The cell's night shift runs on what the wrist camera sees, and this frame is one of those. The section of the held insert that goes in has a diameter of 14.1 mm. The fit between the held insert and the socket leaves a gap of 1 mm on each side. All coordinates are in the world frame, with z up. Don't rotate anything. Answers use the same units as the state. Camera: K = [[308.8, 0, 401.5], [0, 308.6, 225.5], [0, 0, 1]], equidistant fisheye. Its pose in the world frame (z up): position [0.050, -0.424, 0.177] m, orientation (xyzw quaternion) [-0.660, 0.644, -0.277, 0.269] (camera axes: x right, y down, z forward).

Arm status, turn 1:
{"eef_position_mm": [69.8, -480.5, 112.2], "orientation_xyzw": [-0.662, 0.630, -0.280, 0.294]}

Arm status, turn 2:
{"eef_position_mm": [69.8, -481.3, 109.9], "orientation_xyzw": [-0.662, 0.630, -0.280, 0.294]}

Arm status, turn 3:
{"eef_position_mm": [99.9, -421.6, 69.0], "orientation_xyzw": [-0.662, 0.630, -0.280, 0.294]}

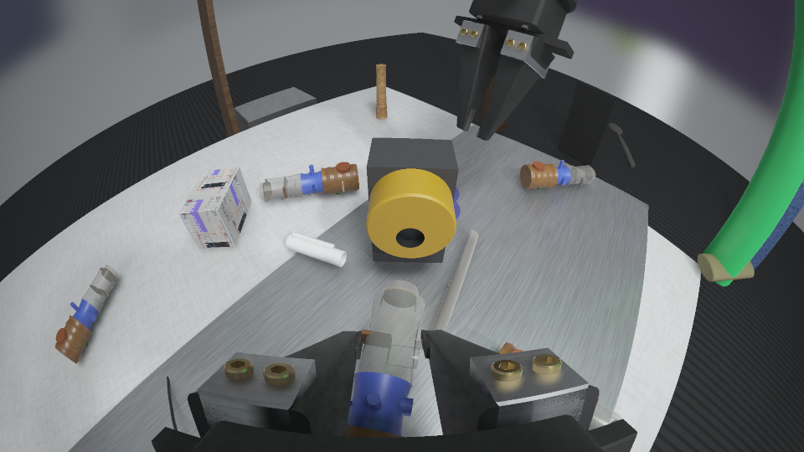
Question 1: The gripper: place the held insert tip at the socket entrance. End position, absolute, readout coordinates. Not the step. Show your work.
Now at [99.9, -421.6, 69.0]
Move by [47.6, -4.4, -20.0]
x: 99.9 + 47.6 = 147.5
y: -421.6 - 4.4 = -426.0
z: 69.0 - 20.0 = 49.0
Answer: [147.5, -426.0, 49.0]

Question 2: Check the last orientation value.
[-0.662, 0.630, -0.280, 0.294]
